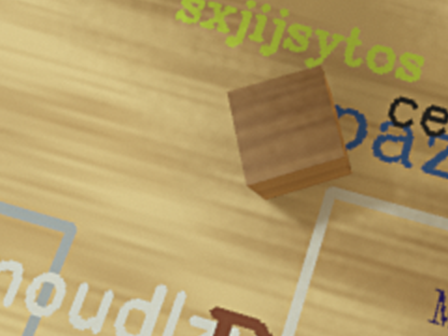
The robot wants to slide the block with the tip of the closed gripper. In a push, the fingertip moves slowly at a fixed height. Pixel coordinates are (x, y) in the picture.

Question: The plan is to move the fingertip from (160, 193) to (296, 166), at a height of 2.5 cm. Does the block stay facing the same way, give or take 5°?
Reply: No.
